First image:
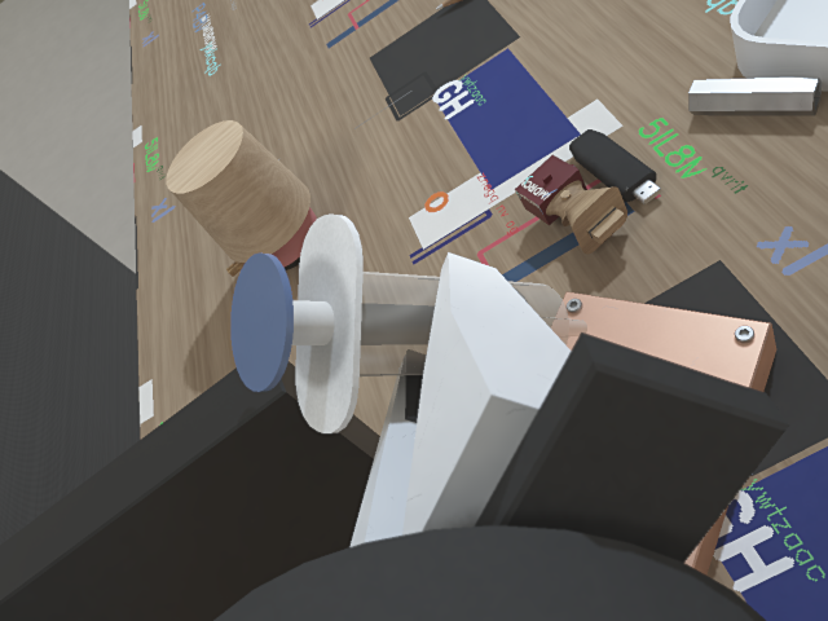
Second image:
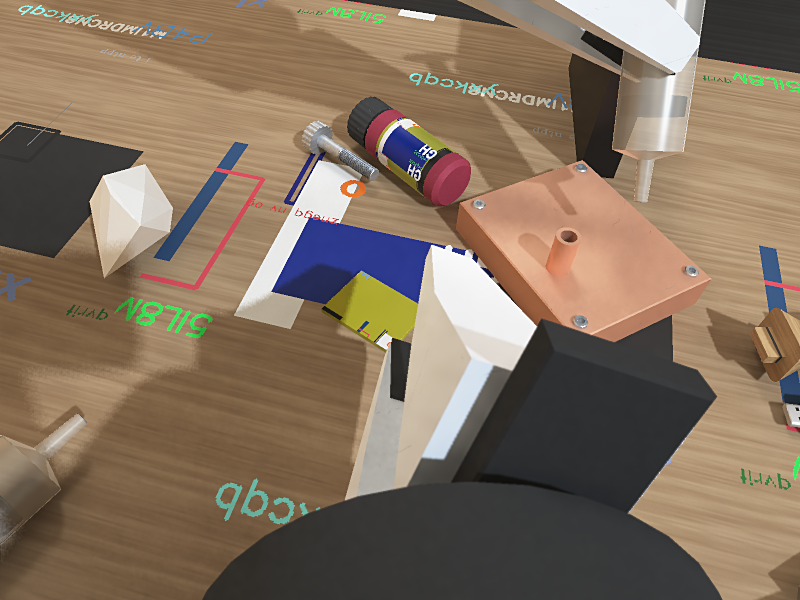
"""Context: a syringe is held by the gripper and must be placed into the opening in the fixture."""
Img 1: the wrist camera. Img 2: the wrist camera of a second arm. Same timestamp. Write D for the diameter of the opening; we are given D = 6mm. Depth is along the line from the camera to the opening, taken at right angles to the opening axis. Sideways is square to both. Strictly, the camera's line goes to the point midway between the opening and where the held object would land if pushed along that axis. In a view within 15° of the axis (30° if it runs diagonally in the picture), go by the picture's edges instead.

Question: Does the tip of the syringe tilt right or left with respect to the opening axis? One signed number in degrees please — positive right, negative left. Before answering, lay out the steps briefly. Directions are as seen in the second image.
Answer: Tip at (640, 201)
30 mm back along its center line: (652, 111)
If it were straight, that would be at (673, 128)
The difference has a component of 25.6 px left
At about 3.26 px/mm, that's 25.6 / 3.26 = 7.9 mm
Its tail end leans asin(7.9 / 30) = 15° that way, so its tip points right
Final answer: 15

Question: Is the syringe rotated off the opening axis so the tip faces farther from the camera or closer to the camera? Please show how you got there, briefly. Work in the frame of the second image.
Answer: If it were straight, the syringe would be seen about 52° from end-on
It's seen about 85° from end-on
Its tail end leans 85 - 52 = 33° farther from the camera, so its tip points closer to the camera
Final answer: closer

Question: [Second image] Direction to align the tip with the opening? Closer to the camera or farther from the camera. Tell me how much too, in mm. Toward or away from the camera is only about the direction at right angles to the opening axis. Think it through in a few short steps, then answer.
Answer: The second image: tip at (640, 201), opening at (568, 236)
The first image: tip at (581, 328), opening at (675, 376)
Let g be the gap along the axis, d the offset away from the second image's camera, and s the offset to the right in the second image
s ≈ 17.9 mm
In the second image it looks 18.5 mm out along the axis: 0.73 g + 0.68 d - 0.04 s = 18.5
In the first image it looks -17.5 mm across the axis (right is positive): -1.0 d + 0.02 s = -17.5
Solving: g = 9.7 mm, d = 17.9 mm
Final answer: closer, 17.9 mm
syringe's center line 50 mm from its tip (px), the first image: (435, 325)
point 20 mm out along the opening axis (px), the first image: (658, 338)
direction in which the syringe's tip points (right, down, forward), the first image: [0.82, 0.03, 0.58]
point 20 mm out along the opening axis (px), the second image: (584, 192)
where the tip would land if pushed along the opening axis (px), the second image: (631, 221)
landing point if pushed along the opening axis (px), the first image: (591, 345)

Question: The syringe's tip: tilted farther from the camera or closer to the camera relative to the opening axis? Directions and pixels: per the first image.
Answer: farther

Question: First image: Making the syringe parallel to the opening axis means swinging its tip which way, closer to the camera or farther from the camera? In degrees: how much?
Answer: closer, 14°
